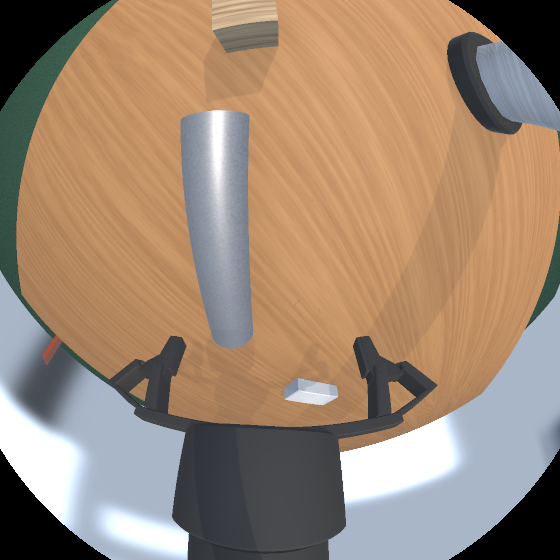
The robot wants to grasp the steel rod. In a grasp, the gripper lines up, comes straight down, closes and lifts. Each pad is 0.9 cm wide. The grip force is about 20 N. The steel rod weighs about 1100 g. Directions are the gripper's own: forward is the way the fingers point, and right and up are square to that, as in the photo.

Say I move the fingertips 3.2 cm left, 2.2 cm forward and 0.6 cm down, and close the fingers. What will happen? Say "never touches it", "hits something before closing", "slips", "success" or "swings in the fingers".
slips

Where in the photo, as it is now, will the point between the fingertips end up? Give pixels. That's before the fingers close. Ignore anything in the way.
[224, 324]

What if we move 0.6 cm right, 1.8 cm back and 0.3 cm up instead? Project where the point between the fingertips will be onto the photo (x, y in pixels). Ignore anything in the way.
[277, 368]

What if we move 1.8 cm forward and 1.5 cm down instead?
[269, 337]

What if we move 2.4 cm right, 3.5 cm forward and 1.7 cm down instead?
[301, 321]

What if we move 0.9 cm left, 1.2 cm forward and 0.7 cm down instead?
[254, 337]

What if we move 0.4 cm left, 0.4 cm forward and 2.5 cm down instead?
[263, 361]

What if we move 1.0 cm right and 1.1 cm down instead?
[283, 355]

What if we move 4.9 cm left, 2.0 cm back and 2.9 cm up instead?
[161, 336]

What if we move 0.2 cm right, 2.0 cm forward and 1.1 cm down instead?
[271, 332]
